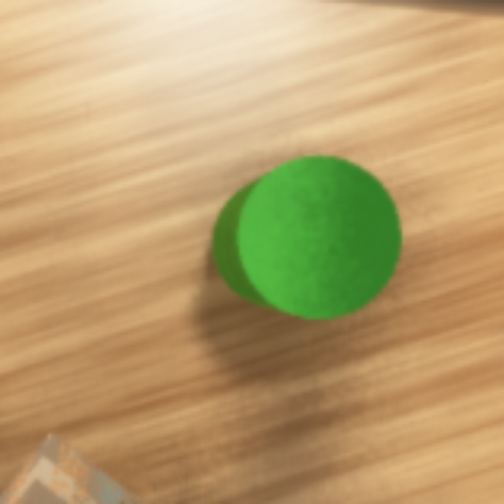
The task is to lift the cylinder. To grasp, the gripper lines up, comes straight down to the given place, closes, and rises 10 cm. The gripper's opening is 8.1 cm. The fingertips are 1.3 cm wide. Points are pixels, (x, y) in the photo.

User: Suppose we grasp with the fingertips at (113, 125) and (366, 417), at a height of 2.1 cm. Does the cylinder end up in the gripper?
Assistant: Yes.
